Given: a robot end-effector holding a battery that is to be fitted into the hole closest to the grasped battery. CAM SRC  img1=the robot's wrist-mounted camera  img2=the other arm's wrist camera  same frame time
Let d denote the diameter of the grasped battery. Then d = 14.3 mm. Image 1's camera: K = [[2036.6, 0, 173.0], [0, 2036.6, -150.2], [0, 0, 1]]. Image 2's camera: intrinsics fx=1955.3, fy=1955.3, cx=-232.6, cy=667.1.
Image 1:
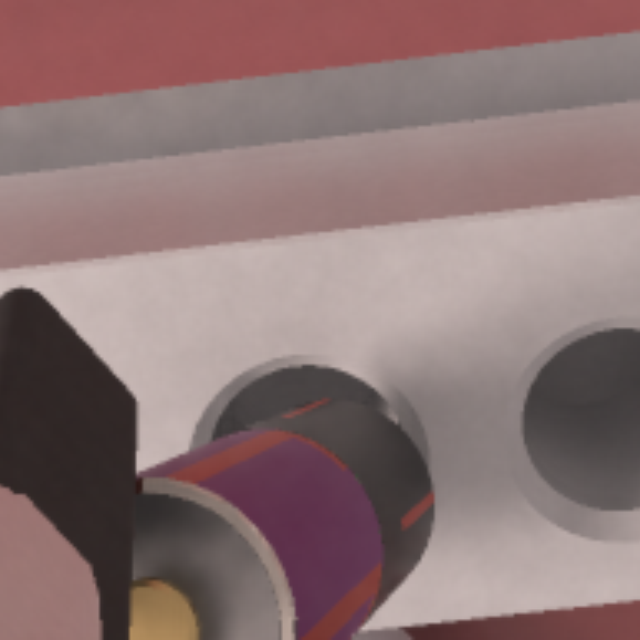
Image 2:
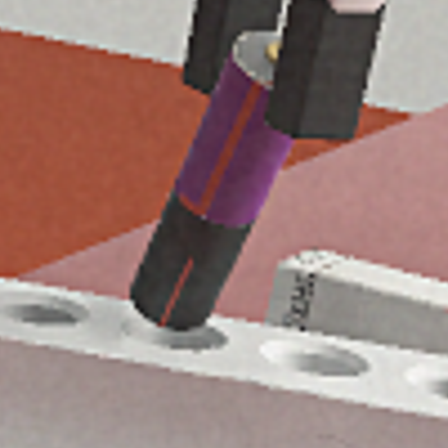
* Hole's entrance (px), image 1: [308, 467]
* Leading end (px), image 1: [337, 500]
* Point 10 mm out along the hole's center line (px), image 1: [318, 537]
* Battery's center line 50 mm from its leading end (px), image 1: [153, 629]
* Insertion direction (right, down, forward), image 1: [0.00, -0.19, 0.98]
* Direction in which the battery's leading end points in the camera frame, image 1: [0.26, 0.18, 0.95]
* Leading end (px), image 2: [169, 302]
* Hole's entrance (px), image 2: [173, 332]
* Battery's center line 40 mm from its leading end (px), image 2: [255, 112]
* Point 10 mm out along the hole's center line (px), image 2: [185, 275]
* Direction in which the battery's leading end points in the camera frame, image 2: [-0.17, 0.58, 0.80]
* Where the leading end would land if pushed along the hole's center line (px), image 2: [164, 330]
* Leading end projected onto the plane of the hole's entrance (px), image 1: [331, 467]
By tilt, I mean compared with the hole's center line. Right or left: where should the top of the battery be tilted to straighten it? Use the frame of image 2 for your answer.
left
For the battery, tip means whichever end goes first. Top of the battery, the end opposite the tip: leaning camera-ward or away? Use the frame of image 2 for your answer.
Camera-ward
